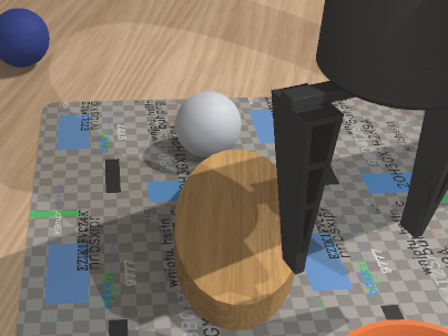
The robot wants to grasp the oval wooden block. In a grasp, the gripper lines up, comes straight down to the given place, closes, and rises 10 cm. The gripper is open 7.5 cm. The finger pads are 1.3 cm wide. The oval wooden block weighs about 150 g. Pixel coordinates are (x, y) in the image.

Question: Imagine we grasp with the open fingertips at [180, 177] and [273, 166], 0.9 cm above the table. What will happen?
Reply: It slips out as the fingers close.
